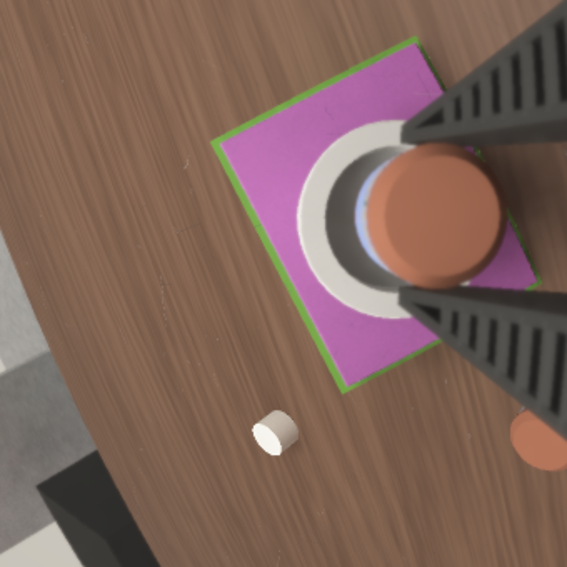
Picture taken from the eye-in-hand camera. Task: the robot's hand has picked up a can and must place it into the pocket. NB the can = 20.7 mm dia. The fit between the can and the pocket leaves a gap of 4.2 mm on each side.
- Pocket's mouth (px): (398, 219)
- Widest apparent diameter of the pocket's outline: 148 px
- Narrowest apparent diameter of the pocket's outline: 143 px
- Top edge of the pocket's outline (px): (397, 145)
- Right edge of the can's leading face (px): (459, 215)
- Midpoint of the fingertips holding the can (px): (420, 215)
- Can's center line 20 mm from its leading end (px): (440, 215)
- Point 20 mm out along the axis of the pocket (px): (419, 220)
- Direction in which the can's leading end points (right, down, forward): [0.06, 0.02, 1.00]
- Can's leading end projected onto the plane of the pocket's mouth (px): (398, 215)
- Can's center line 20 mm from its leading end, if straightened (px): (440, 215)
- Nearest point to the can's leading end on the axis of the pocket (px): (412, 220)

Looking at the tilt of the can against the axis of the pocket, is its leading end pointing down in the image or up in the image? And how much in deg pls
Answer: 0.0°

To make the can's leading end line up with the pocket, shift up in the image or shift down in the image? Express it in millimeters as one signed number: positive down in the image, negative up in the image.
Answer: +1

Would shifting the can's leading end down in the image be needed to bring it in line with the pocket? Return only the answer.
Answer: Yes

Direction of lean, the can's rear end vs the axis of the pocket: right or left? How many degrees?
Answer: 0.0°
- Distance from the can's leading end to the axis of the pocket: 1 mm
